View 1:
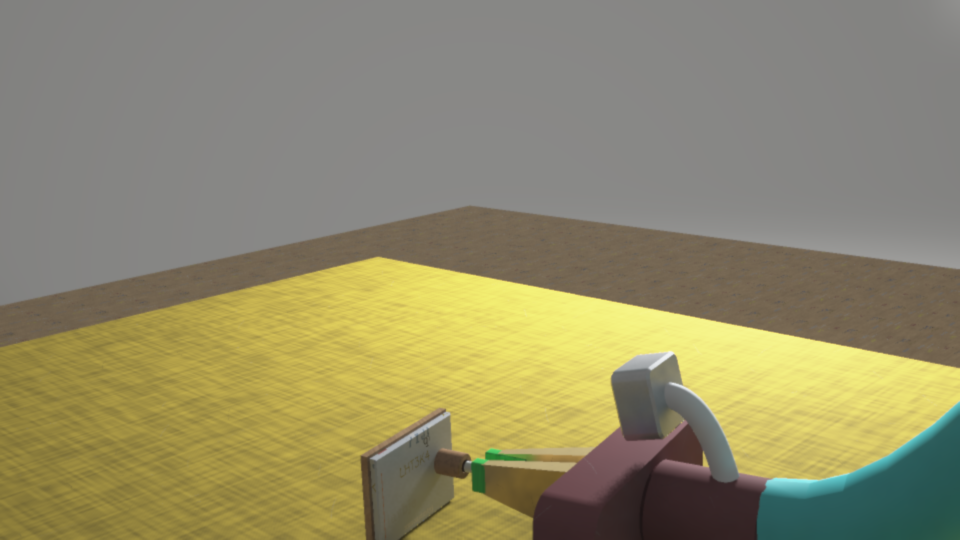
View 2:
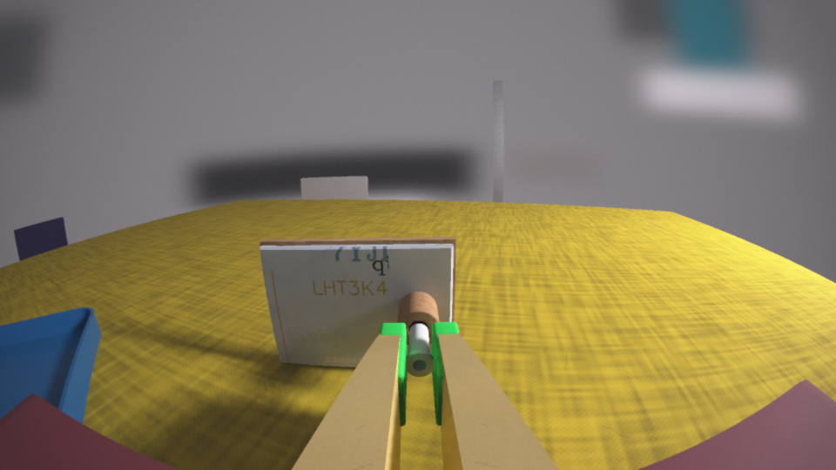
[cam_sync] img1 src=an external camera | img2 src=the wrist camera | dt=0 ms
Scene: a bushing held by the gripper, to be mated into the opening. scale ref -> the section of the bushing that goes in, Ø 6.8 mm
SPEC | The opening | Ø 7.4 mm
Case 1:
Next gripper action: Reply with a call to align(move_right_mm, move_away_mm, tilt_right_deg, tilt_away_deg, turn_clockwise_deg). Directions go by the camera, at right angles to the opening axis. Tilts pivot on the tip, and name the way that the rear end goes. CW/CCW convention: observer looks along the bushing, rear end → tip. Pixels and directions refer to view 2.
align(-0.1, -0.1, 0, 0, 0)
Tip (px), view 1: (467, 466)
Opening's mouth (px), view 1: (465, 466)
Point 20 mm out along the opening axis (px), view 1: (493, 472)
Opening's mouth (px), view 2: (418, 330)
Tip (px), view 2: (418, 331)
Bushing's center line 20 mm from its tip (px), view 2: (419, 363)
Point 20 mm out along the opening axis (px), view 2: (419, 361)
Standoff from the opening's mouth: 1.2 mm
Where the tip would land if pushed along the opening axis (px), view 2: (418, 330)
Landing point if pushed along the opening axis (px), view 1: (465, 466)
